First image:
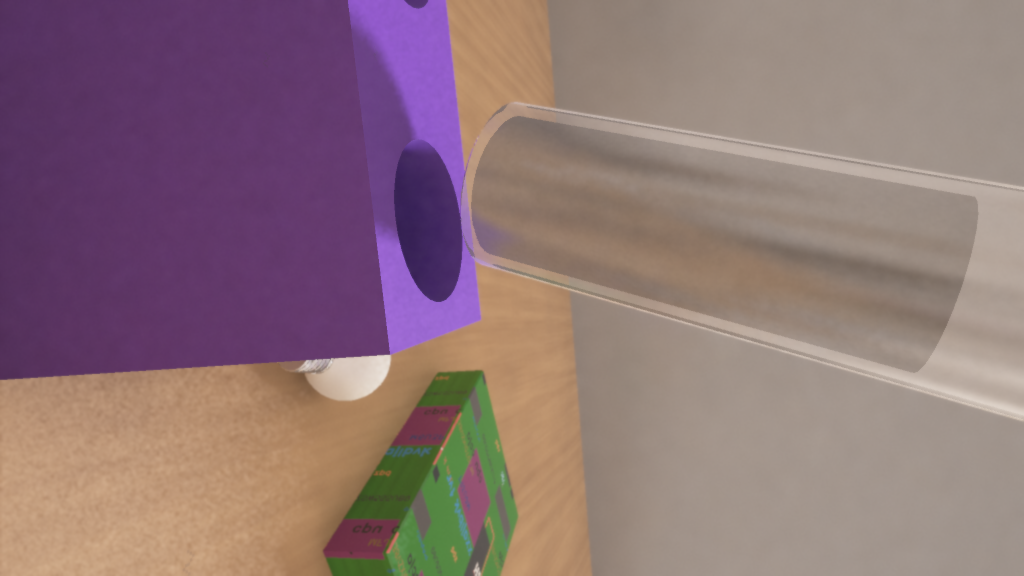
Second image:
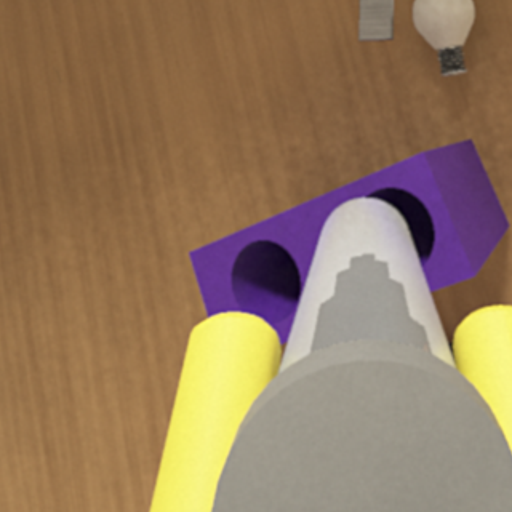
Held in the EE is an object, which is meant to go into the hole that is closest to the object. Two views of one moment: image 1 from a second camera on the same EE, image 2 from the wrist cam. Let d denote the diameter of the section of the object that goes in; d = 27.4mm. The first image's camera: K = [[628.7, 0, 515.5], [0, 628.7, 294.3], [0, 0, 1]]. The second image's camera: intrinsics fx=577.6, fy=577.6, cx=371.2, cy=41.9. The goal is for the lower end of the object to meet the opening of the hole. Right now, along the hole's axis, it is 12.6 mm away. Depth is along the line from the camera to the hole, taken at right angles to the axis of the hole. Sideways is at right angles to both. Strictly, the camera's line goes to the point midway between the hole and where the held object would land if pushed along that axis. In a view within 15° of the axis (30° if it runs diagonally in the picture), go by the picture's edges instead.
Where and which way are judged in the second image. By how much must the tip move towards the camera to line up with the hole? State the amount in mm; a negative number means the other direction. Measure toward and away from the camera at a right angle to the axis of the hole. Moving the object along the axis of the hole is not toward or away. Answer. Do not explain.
4.5
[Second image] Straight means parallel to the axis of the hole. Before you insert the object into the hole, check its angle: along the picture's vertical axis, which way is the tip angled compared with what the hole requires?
Up
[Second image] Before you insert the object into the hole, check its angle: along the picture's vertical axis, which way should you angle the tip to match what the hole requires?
Down
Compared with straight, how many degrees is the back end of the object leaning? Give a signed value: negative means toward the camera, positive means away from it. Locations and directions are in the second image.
-18.2°
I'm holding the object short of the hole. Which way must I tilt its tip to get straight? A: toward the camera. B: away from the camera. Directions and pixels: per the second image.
A
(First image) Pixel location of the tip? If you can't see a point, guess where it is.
[499, 185]
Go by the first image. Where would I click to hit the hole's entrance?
[432, 221]
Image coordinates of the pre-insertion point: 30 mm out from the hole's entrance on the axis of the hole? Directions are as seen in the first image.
[604, 199]
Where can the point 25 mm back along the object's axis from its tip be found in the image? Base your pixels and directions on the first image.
[642, 217]
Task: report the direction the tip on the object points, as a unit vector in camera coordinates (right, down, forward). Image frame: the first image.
[-0.88, -0.27, 0.39]
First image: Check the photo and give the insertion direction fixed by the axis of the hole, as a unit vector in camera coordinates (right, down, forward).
[-0.96, 0.09, 0.28]
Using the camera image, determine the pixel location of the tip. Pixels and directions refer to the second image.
[365, 243]
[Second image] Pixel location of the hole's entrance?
[392, 231]
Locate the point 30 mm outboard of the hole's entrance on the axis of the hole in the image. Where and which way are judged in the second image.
[357, 253]
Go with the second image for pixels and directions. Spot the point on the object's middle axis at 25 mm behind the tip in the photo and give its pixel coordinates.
[365, 267]
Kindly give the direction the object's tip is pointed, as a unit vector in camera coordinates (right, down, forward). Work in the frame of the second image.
[-0.02, 0.10, 1.00]
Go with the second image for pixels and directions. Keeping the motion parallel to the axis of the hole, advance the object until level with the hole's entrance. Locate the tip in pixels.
[379, 234]
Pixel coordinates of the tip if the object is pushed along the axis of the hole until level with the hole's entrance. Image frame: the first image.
[430, 195]
